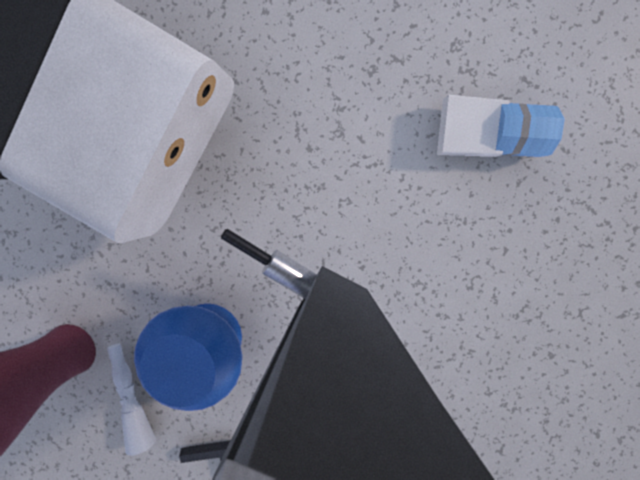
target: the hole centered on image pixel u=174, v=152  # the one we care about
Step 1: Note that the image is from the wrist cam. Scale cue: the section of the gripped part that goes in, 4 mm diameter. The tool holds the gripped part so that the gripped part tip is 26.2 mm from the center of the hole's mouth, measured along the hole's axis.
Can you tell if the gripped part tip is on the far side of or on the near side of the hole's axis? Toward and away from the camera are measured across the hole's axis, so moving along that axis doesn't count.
far side
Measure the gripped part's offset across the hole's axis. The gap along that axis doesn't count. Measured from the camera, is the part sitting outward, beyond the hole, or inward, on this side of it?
Outward
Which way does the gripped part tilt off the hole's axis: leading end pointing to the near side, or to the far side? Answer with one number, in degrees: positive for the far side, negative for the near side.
-12
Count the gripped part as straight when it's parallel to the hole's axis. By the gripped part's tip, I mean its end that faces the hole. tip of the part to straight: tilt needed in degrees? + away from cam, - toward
+12°
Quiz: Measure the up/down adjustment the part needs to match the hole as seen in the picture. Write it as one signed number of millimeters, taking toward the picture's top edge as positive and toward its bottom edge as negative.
+14 mm
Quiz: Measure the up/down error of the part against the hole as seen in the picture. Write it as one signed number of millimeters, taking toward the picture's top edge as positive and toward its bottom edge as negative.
-14 mm
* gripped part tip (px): (222, 232)
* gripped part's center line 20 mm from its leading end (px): (274, 264)
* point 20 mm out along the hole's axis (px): (228, 184)
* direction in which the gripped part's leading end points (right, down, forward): [-0.81, -0.53, -0.24]
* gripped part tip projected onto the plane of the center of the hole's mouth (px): (152, 191)
